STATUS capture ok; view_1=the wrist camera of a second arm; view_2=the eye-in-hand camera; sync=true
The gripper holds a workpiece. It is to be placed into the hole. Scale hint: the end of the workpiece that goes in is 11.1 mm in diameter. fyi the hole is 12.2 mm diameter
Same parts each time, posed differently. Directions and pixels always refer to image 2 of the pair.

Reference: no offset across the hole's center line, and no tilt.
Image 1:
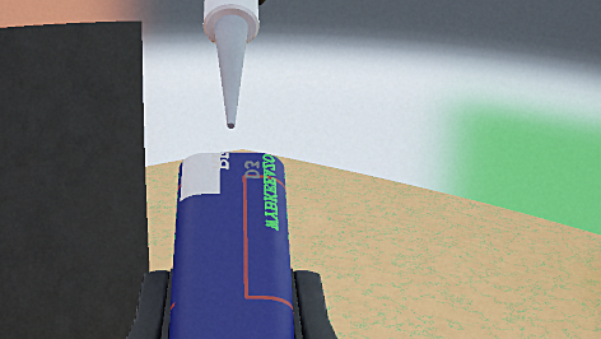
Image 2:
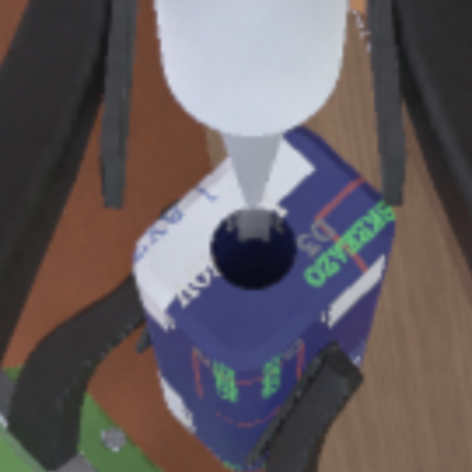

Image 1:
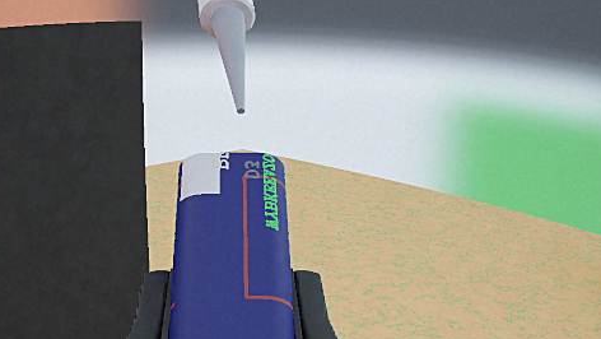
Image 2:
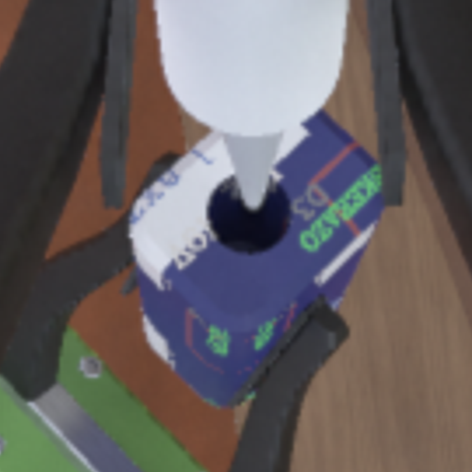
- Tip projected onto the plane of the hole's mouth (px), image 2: (246, 240)
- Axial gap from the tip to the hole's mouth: 24.2 mm

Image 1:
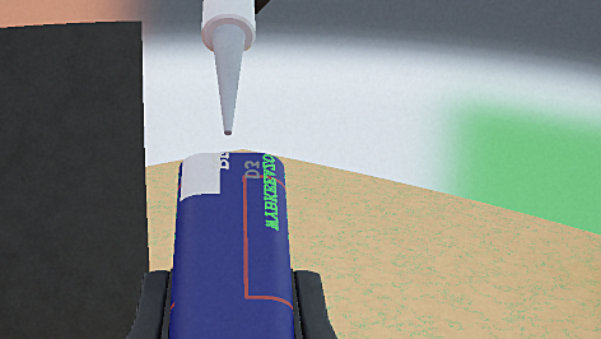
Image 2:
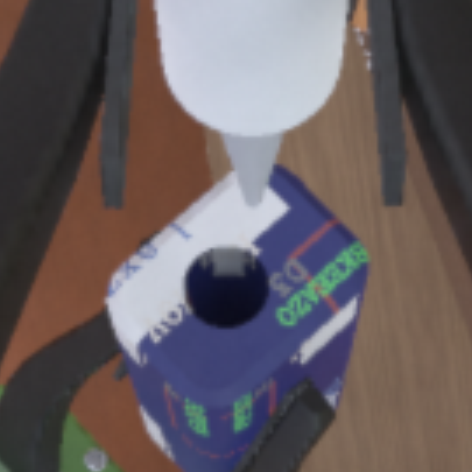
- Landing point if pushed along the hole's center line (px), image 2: (253, 254)
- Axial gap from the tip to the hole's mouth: 24.6 mm

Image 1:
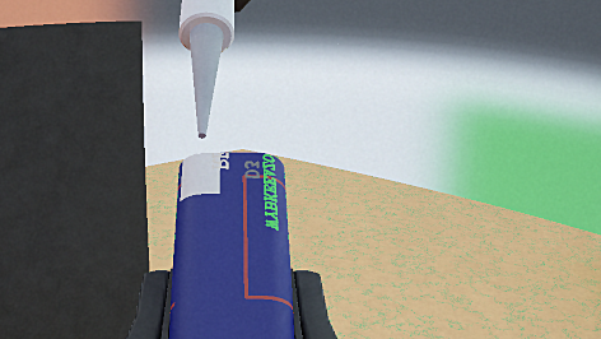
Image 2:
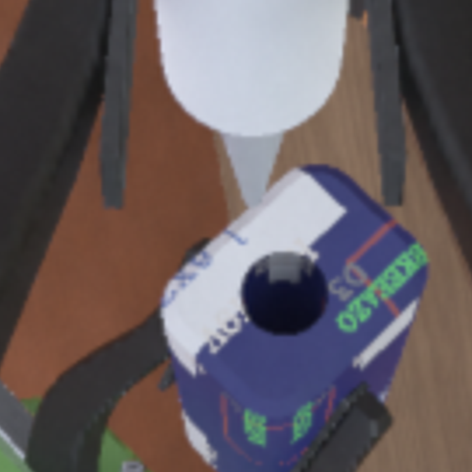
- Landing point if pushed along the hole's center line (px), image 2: (253, 244)
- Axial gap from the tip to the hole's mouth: 19.5 mm

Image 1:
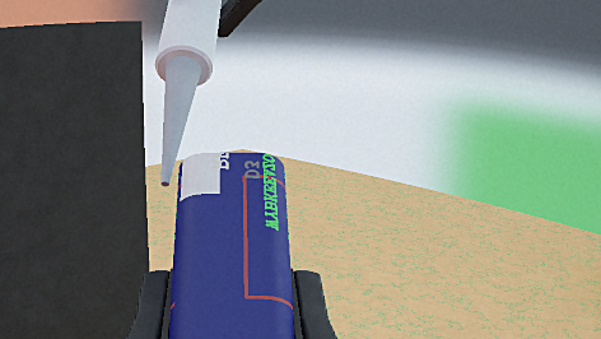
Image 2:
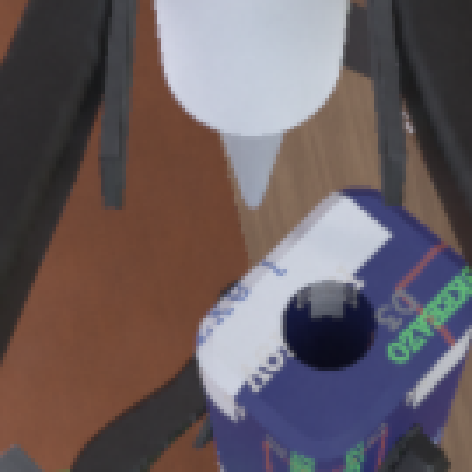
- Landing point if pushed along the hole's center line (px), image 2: (254, 212)
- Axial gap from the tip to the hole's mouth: 4.4 mm
